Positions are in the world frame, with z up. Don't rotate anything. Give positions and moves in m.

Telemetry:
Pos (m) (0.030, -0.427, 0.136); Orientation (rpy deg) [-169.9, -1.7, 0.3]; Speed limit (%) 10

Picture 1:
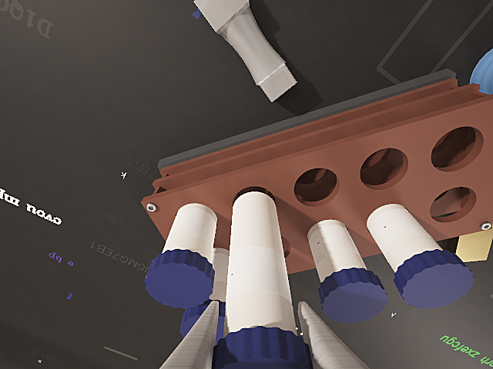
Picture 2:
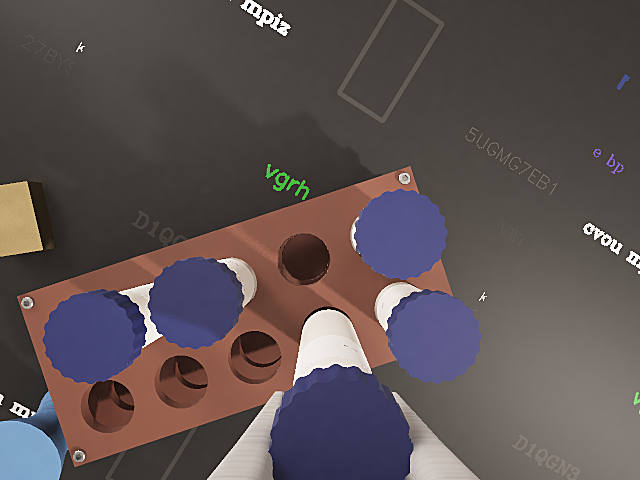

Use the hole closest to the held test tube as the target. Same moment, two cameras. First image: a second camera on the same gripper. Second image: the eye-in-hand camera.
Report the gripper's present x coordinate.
0.030 m

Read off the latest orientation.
[-169.9, -1.7, 0.3]

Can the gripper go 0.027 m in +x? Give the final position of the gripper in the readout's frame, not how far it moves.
(0.057, -0.427, 0.136)
